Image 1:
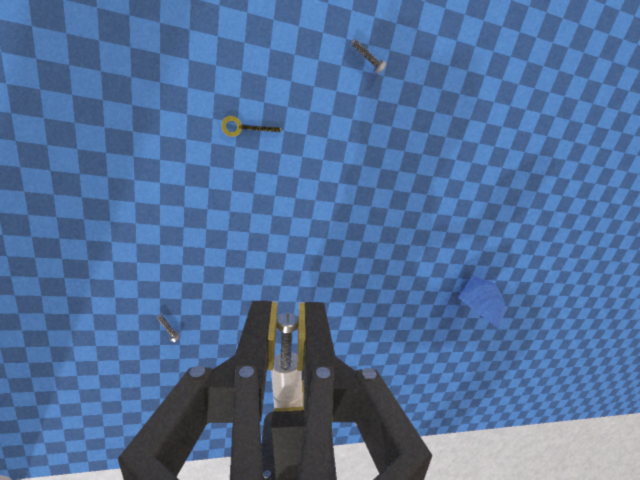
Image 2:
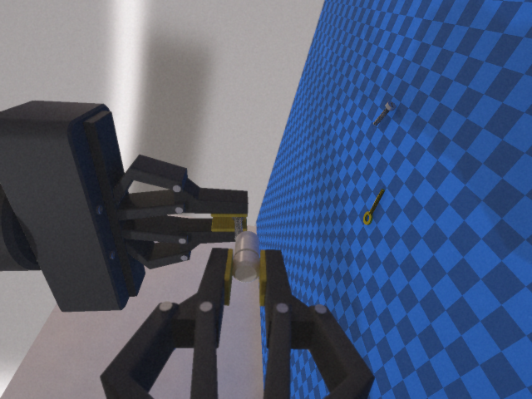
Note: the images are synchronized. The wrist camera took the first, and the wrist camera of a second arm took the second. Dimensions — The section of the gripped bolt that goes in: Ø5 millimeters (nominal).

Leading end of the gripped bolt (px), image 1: (285, 366)
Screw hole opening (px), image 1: (285, 361)
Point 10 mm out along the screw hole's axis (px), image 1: (284, 344)
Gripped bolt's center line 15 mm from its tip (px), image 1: (286, 341)
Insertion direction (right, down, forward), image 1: [0.01, 0.93, 0.37]
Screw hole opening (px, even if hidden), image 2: (247, 240)
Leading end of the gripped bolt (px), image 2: (238, 238)
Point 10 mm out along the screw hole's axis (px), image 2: (248, 231)
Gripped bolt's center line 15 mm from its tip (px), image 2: (238, 224)
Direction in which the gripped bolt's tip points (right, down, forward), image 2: [0.09, 0.51, -0.85]
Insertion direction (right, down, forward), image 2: [0.03, 0.44, -0.90]
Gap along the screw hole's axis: 0.002 m
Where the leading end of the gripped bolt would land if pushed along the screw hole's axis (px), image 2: (238, 240)
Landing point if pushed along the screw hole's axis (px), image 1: (285, 369)
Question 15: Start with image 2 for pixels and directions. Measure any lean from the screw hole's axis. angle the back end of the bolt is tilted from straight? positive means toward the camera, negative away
+5°
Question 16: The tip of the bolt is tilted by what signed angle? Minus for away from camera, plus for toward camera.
-5°
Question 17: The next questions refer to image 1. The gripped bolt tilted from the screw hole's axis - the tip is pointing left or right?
Left
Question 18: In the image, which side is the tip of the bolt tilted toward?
Left
